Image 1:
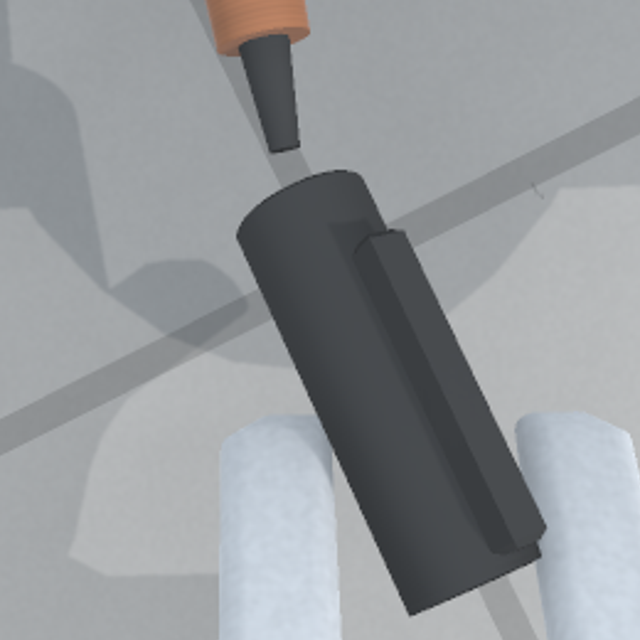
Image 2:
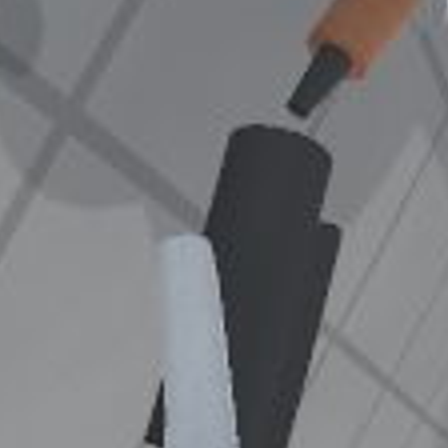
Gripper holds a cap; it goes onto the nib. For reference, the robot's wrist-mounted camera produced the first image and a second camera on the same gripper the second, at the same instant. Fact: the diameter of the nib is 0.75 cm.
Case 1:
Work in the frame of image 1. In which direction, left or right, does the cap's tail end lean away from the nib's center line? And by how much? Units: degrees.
Right, 13 degrees

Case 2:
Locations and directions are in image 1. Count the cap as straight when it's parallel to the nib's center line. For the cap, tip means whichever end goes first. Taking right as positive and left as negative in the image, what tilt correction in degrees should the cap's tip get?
13°

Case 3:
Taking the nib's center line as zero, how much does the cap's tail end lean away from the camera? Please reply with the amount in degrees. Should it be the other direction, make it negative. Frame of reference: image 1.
-15

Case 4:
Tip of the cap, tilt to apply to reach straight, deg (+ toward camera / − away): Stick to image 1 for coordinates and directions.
15°
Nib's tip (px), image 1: (284, 149)
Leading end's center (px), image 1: (298, 206)
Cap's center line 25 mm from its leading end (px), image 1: (446, 523)
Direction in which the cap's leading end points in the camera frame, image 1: [-0.40, -0.90, 0.17]
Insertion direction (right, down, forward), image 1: [-0.20, -0.97, -0.11]
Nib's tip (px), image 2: (296, 111)
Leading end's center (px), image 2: (281, 147)
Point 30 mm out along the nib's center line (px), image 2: (114, 362)
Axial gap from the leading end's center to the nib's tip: 4.2 mm
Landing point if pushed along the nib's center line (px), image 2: (304, 114)
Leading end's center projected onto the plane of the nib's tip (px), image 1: (286, 147)
